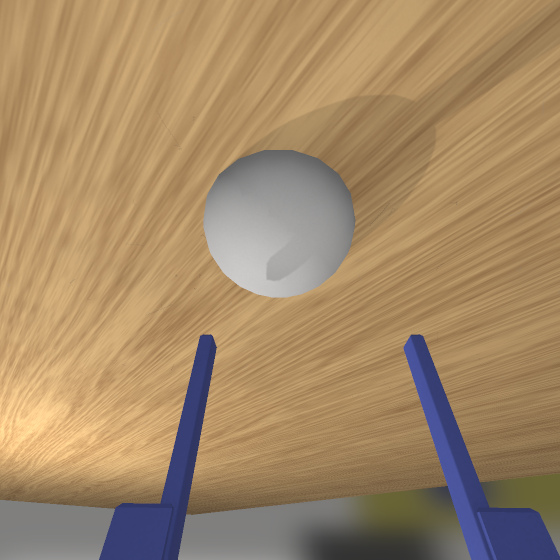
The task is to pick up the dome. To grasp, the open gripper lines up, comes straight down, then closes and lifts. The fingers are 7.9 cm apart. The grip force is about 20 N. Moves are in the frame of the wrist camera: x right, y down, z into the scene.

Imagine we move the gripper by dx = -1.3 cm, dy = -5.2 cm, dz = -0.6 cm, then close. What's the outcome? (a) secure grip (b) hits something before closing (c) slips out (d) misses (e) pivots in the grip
c
